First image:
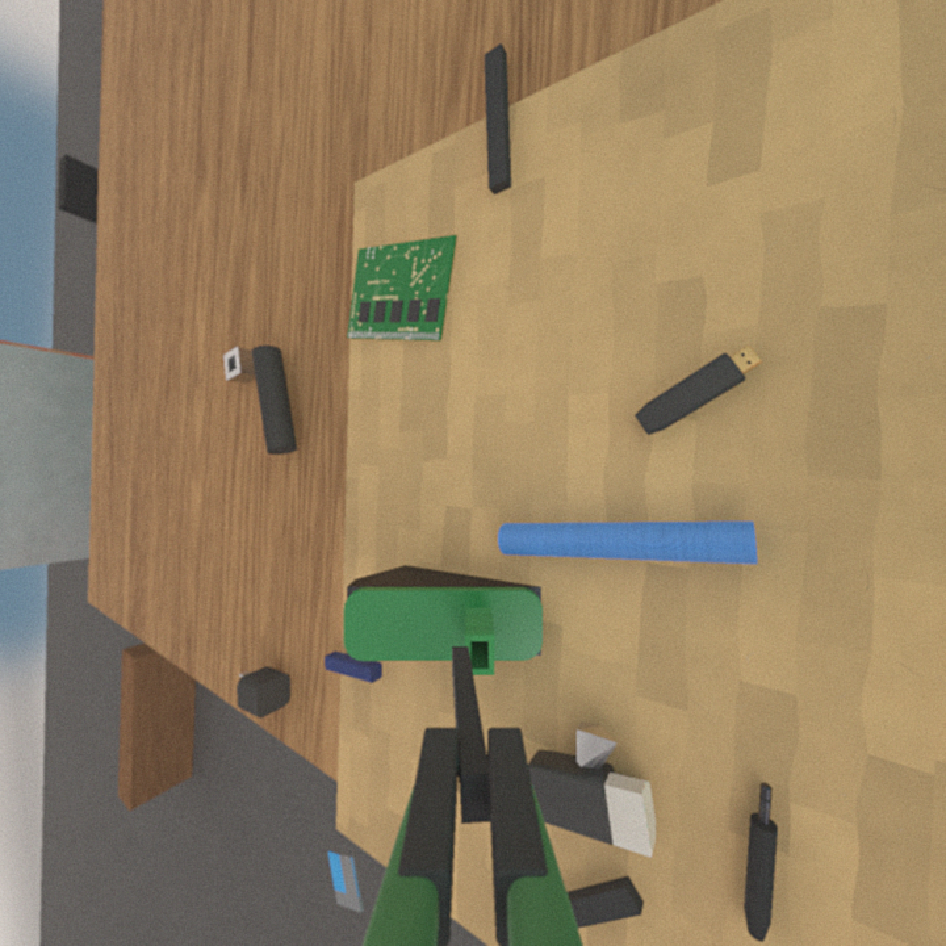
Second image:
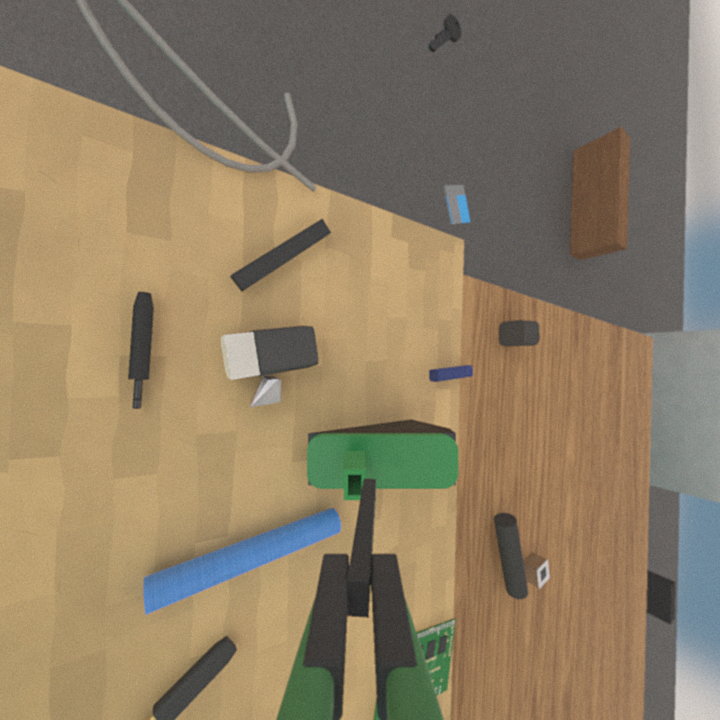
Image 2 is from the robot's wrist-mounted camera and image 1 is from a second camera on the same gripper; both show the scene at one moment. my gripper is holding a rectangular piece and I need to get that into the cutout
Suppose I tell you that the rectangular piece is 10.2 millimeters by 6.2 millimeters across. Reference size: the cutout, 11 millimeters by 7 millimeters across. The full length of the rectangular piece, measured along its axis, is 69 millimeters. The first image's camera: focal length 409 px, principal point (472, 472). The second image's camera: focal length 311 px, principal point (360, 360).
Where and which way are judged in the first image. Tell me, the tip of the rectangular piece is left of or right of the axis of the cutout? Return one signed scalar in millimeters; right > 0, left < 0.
-7.6
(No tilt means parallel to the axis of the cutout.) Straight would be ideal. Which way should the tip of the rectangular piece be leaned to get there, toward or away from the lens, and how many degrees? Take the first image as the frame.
Toward the lens, 2°
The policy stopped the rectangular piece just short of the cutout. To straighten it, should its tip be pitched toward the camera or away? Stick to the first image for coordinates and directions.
Its tip should be pitched toward the camera.
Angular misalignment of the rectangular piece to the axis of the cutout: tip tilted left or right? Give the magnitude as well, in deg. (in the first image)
left, 5°
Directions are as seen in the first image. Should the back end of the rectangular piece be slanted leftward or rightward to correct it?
It should be slanted leftward.
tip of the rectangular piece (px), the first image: (460, 659)
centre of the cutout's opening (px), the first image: (480, 655)
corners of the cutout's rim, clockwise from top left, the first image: (471, 641), (489, 641), (489, 669), (471, 669)
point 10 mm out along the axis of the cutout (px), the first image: (480, 667)
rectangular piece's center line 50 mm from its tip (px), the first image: (469, 741)
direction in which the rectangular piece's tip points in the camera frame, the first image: [-0.08, 0.03, 1.00]
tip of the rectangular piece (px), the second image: (369, 488)
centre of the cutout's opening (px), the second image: (354, 485)
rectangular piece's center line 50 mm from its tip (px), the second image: (362, 553)
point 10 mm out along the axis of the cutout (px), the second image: (354, 493)
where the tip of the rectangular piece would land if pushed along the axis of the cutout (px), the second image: (369, 485)
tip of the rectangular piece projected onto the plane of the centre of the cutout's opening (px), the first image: (460, 655)
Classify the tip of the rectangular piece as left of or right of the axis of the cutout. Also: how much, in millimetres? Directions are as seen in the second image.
right, 7.6 mm
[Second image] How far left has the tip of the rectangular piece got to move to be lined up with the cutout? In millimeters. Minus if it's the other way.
7.6
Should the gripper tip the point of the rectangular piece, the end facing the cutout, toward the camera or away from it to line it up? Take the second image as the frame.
Away from it
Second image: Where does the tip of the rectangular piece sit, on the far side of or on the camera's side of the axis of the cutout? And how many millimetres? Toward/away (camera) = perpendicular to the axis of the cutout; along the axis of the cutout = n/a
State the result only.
far side, 0.2 mm
